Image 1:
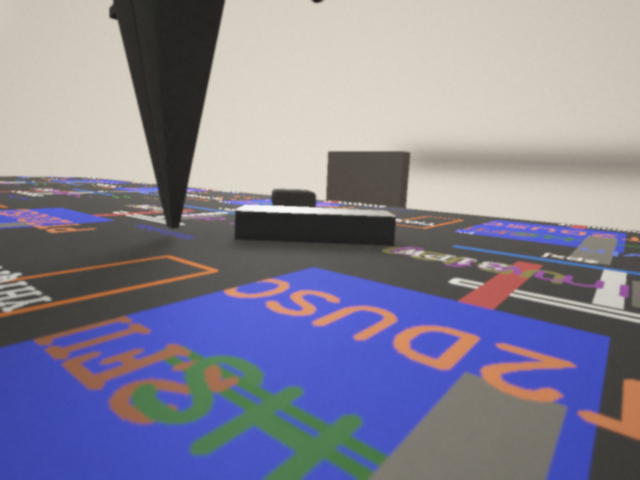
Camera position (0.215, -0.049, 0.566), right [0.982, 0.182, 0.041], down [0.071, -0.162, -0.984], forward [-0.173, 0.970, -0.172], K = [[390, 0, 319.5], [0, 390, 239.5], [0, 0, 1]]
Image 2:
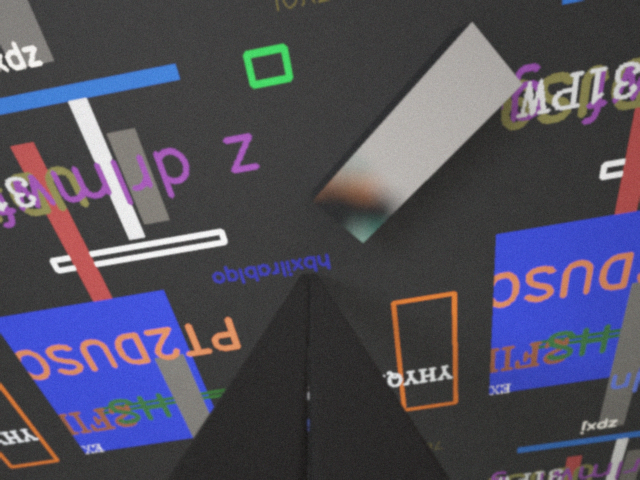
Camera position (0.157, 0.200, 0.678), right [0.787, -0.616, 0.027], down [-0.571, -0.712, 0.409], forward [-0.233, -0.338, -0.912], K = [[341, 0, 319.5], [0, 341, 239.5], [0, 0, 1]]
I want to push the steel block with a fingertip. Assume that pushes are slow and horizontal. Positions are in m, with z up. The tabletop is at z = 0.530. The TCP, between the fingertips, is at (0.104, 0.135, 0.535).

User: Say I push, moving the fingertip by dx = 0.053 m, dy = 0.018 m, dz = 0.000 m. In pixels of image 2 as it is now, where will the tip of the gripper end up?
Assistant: (377, 181)

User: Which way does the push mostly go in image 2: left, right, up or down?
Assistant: up

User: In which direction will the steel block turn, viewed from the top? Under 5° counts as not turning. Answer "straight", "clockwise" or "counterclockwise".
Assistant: straight

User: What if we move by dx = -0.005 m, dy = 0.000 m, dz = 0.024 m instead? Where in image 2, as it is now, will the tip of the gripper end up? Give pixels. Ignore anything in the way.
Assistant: (300, 310)
